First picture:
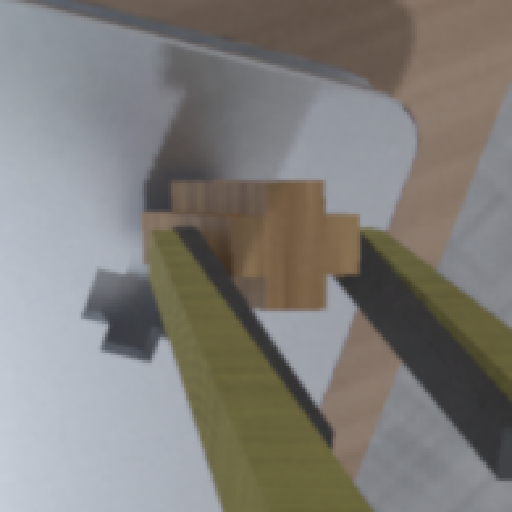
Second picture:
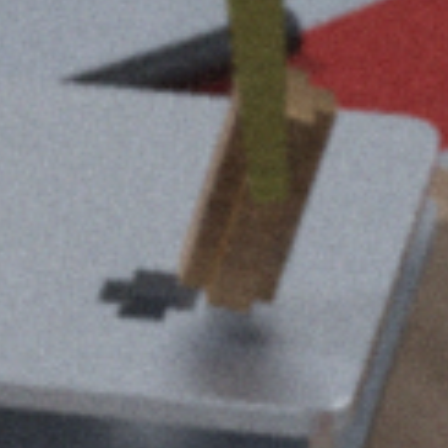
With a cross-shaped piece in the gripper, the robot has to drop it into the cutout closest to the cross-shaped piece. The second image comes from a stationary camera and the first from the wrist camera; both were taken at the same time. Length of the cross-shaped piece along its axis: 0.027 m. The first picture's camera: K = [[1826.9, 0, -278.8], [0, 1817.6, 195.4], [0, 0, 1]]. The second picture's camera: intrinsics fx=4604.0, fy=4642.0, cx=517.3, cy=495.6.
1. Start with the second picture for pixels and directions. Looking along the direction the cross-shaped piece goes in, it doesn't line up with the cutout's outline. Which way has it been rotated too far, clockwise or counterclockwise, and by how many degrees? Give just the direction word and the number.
counterclockwise 15.2
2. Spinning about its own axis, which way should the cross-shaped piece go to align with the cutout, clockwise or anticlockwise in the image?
It should go clockwise.
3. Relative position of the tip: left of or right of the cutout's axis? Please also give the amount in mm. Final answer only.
right, 9.0 mm
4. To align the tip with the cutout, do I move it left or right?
left
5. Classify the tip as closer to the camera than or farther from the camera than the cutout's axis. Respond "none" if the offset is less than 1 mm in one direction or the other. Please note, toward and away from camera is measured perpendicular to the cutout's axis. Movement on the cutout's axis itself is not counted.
closer
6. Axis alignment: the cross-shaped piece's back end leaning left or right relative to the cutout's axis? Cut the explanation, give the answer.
right
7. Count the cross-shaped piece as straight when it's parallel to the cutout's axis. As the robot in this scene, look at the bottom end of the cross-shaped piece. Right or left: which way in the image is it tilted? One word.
left
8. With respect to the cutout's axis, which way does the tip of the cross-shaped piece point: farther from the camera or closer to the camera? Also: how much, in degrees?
farther, 2.3°
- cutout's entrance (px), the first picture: [142, 306]
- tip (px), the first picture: [197, 236]
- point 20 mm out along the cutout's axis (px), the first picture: [191, 377]
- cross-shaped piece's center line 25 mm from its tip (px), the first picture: [288, 245]
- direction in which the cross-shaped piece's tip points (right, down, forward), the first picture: [-0.06, -0.01, 1.00]
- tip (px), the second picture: [225, 282]
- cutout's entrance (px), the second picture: [149, 294]
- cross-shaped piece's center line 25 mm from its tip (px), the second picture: [284, 105]
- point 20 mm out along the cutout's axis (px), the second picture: [147, 145]
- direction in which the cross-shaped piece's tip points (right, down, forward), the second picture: [-0.31, 0.79, 0.53]
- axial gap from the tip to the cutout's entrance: 3.7 mm
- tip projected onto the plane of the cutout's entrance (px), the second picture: [225, 310]
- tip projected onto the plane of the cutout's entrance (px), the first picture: [188, 226]
